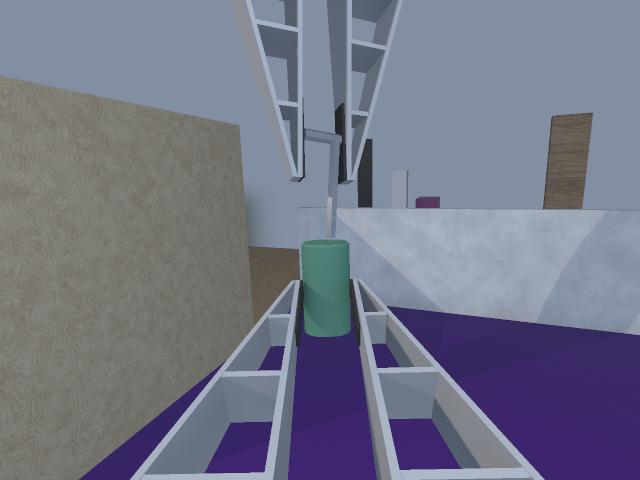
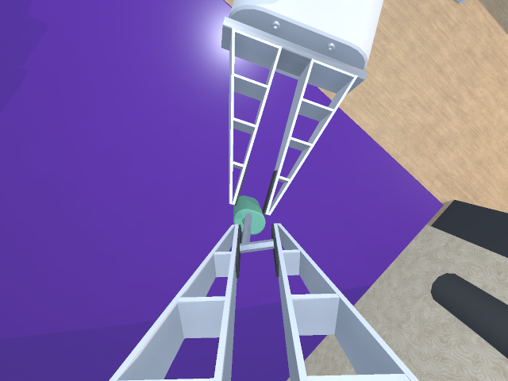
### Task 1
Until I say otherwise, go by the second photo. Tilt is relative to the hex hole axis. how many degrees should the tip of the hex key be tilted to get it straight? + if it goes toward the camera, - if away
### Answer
-4°
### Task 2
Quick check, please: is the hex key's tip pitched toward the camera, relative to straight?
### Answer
Yes
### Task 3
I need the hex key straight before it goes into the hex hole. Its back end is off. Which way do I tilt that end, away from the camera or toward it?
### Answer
Toward the camera.
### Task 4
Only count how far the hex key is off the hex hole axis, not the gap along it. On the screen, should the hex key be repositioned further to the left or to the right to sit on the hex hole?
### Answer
It should be repositioned further to the left.
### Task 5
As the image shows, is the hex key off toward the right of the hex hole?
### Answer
Yes
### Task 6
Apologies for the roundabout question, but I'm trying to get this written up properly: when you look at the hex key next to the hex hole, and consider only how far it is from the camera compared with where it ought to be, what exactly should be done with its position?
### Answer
Move it farther from the camera
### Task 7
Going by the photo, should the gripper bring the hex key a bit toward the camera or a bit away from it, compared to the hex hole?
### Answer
A bit away from the camera, 3 mm.
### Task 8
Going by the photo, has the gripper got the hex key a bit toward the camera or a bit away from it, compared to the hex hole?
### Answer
A bit toward the camera, 3 mm.
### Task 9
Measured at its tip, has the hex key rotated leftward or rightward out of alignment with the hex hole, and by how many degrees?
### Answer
Rightward, 7°
